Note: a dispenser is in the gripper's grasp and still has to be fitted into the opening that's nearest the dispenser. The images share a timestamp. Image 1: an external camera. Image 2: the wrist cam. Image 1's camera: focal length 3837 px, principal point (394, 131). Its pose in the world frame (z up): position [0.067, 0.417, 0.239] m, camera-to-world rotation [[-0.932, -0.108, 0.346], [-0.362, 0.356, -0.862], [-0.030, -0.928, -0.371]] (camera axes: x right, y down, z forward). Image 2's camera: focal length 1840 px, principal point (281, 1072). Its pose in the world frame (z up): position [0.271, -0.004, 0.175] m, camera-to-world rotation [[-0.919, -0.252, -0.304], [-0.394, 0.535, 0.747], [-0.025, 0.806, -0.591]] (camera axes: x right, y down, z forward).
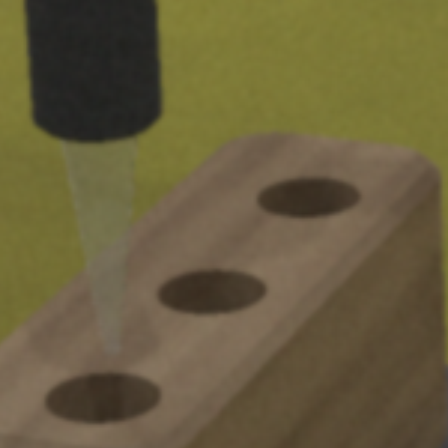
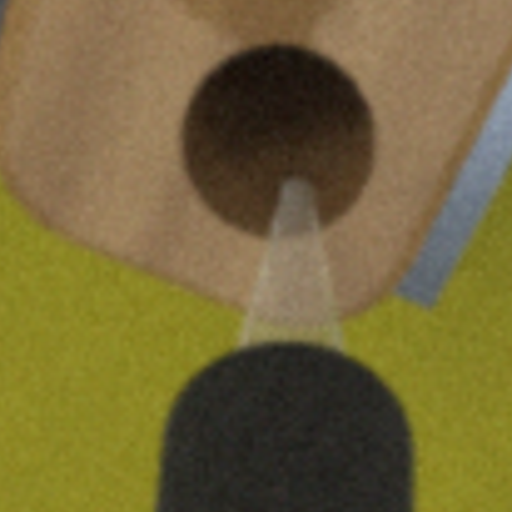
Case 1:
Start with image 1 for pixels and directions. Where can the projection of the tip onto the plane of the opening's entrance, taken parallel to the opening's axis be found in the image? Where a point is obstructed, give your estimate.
(115, 397)

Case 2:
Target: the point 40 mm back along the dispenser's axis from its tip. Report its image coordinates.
(92, 24)

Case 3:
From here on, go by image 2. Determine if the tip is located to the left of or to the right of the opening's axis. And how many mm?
right, 1.4 mm

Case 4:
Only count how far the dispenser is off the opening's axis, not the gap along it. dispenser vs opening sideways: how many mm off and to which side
1.4 mm, right

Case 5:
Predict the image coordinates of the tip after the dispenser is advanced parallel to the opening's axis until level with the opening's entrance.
(298, 146)

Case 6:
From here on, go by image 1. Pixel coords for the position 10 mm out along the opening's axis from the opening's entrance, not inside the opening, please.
(97, 319)

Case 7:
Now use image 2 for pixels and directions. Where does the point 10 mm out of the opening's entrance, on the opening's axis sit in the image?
(274, 223)

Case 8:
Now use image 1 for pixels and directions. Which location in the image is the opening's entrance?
(102, 397)

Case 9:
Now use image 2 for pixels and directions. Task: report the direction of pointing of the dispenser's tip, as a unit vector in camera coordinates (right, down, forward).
[0.02, -0.80, 0.59]

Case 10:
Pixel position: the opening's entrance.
(278, 145)

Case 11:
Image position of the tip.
(297, 191)

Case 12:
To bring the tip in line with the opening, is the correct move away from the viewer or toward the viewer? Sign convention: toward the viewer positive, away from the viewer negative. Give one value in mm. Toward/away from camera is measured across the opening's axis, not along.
0.0

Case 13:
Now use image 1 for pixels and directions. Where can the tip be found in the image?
(112, 351)

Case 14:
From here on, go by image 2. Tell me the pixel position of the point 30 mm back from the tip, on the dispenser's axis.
(287, 463)

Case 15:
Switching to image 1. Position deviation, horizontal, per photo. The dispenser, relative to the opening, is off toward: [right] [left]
Right
